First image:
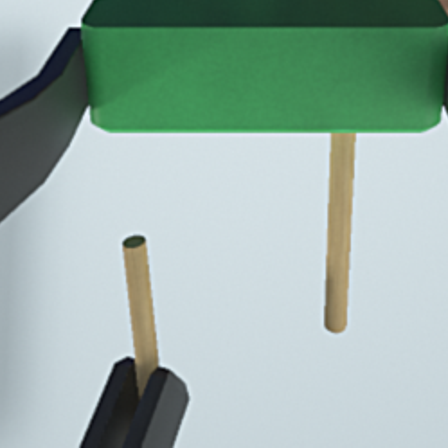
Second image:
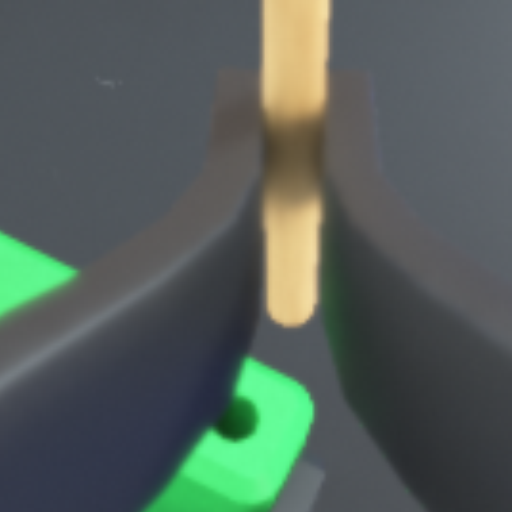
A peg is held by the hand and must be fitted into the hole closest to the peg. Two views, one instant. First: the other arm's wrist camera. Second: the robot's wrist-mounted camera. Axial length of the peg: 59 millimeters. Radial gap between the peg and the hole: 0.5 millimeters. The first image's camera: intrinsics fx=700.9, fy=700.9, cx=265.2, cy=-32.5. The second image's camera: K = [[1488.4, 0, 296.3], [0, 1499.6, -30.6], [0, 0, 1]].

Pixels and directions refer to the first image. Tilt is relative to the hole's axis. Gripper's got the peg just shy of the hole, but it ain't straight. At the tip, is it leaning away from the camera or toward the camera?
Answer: Away

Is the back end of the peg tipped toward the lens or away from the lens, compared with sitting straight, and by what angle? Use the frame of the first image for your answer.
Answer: Toward the lens, 9.7°

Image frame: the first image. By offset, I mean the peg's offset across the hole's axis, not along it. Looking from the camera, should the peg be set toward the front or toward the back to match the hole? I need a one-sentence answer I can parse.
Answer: It should be set toward the front.

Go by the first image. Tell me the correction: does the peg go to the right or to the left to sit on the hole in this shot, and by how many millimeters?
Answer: To the right, 2.6 millimeters

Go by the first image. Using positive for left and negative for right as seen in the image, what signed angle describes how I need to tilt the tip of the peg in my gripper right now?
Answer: -1.9°

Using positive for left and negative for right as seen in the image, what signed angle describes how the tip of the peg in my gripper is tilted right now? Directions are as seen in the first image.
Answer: 1.9°
